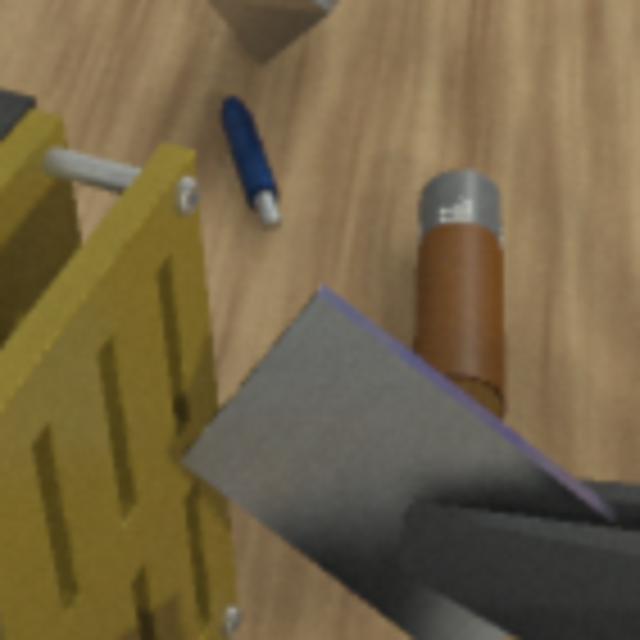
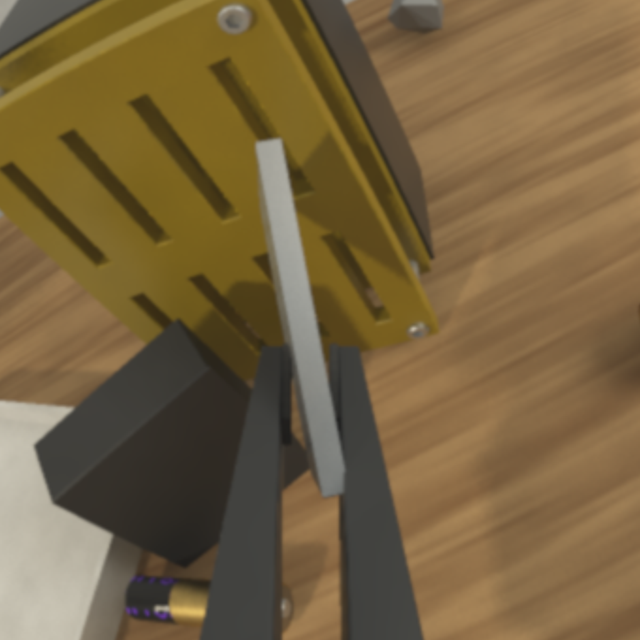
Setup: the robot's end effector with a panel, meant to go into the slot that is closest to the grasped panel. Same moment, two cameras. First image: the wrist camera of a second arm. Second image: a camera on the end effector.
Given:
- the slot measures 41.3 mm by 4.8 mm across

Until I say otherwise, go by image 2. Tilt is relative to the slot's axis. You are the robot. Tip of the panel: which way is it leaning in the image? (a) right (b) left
b
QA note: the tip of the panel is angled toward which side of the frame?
Left
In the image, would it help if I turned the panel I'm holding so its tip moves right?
Yes
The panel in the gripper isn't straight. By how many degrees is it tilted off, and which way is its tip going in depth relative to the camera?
28°, tip toward the camera
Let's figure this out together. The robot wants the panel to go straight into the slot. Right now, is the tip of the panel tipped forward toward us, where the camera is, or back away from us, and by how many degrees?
Forward toward us, 28 degrees.
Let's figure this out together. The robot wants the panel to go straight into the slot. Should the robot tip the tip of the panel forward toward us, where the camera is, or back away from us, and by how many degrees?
Back away from us, 28 degrees.
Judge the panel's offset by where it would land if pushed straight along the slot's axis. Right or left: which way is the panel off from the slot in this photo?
It's off to the right.
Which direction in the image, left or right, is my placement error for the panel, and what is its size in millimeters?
Right, 1.4 mm
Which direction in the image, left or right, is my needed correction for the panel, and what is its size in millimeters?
Left, 1.4 mm
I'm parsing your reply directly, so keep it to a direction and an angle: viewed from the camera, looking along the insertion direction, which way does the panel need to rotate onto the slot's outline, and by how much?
counterclockwise 24°
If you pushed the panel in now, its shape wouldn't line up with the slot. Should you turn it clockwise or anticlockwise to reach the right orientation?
Turn it anticlockwise.
